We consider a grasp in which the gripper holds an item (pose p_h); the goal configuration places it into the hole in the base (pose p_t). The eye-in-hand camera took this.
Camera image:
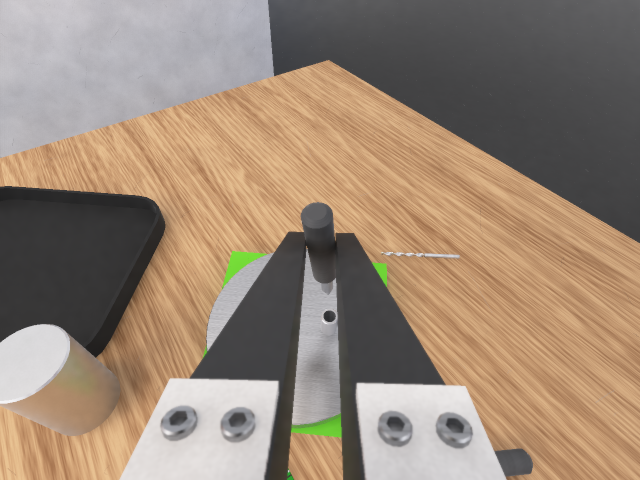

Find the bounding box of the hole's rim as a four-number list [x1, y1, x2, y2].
[323, 310, 335, 322]
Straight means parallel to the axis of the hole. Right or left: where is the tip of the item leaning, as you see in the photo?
right
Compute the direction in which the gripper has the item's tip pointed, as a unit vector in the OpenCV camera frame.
[0.08, 0.52, 0.85]
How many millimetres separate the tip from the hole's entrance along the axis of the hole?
20.5 mm
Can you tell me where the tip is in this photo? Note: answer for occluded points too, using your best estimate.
(328, 294)
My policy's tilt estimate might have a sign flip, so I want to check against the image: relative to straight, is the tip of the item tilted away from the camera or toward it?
The tip is tilted away from the camera.
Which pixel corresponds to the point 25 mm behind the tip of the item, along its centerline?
(325, 271)
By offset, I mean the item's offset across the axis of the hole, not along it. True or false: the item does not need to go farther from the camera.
True
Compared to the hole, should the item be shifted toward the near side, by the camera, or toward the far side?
Toward the near side, 3.2 mm.
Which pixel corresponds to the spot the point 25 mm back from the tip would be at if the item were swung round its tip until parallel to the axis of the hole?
(329, 269)
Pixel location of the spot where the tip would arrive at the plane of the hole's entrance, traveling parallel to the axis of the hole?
(327, 310)
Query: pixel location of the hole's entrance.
(329, 316)
